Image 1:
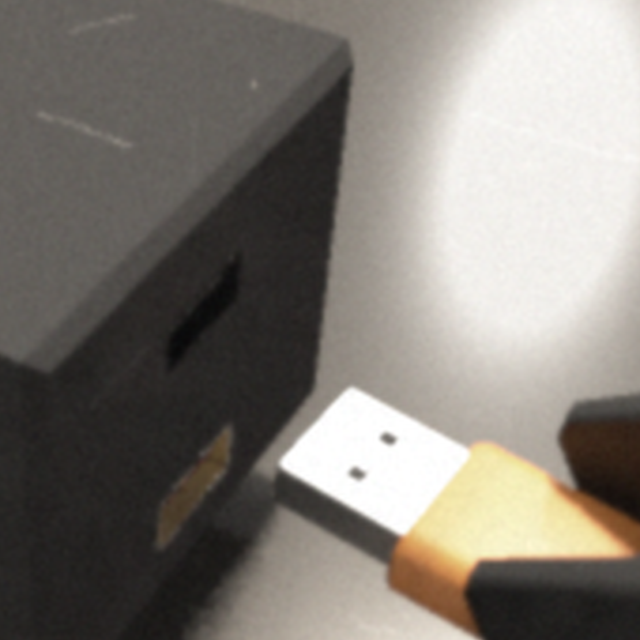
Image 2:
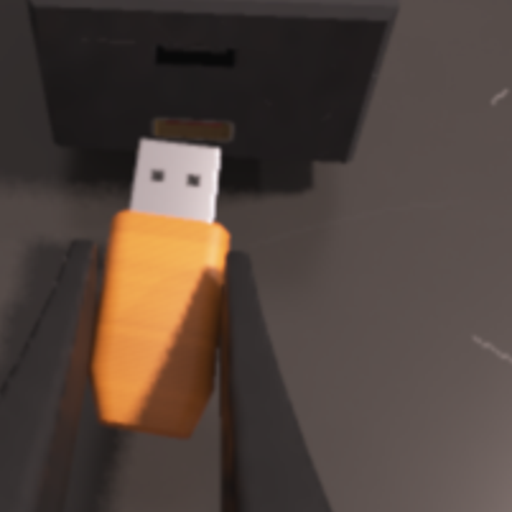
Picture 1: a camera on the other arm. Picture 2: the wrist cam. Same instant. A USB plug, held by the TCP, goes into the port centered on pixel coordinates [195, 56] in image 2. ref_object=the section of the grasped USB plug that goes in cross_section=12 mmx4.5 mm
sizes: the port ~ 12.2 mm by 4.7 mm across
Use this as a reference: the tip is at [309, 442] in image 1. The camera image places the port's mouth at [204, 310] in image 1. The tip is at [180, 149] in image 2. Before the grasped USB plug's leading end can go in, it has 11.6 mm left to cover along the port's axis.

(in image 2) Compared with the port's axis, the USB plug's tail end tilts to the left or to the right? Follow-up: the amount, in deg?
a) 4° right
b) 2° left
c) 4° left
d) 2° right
c

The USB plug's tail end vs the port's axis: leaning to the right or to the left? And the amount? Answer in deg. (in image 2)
4° left

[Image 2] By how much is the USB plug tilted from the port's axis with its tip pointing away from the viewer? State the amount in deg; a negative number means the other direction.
-6

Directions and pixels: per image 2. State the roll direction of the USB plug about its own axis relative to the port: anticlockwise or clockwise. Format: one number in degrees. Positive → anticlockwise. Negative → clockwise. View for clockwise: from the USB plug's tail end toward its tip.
-1

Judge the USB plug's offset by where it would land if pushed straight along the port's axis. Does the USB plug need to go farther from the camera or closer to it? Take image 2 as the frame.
Closer to the camera, by 8.3 mm.

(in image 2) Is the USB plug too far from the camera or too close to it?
Too far from the camera, by 8.3 mm.

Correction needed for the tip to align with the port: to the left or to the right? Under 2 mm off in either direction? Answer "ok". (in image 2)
ok

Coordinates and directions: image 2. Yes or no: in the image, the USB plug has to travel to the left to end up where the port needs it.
No
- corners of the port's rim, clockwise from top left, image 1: [240, 251], [237, 294], [167, 371], [169, 327]
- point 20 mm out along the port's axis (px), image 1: [422, 392]
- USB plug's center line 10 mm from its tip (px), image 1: [412, 499]
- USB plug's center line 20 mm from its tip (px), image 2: [163, 279]
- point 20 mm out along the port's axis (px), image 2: [190, 171]
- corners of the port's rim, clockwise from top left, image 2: [155, 44], [236, 48], [234, 67], [155, 63]
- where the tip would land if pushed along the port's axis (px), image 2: [183, 86]
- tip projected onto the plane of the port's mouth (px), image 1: [190, 395]
